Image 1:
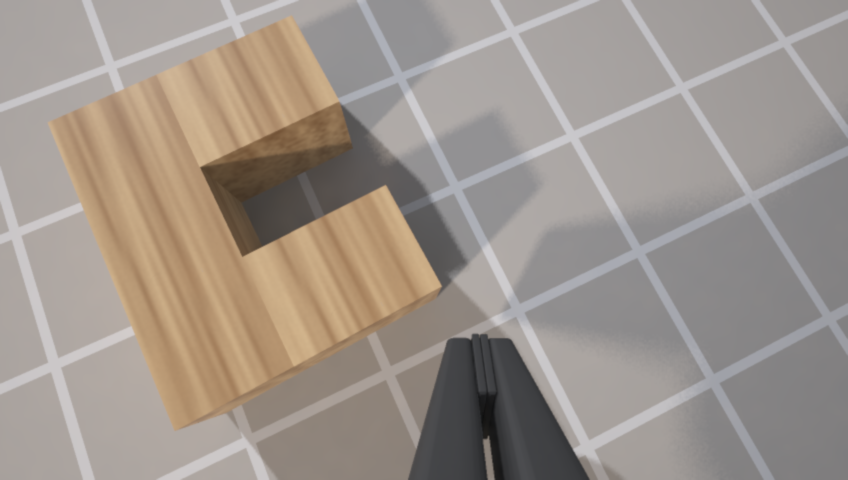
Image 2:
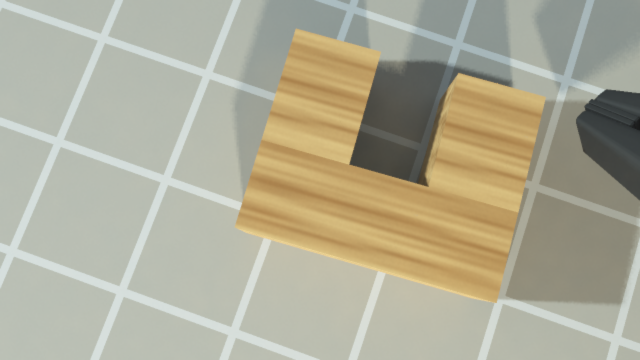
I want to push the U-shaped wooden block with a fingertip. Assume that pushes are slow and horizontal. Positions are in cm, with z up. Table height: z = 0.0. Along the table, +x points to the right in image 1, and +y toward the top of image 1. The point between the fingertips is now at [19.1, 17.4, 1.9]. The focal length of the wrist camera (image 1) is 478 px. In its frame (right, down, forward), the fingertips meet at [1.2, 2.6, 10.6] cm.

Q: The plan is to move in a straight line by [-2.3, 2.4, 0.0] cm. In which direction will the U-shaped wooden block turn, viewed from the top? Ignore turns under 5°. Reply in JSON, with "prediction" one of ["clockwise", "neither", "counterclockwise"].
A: {"prediction": "counterclockwise"}

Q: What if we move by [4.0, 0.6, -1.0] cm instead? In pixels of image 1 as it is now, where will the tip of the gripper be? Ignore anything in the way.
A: [633, 331]

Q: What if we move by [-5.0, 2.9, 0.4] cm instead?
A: [253, 226]

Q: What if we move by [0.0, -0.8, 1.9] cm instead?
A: [490, 403]

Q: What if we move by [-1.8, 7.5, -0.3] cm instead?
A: [398, 63]

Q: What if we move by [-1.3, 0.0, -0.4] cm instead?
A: [416, 356]

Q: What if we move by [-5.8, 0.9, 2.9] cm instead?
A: [148, 303]

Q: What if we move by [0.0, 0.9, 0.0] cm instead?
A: [475, 315]
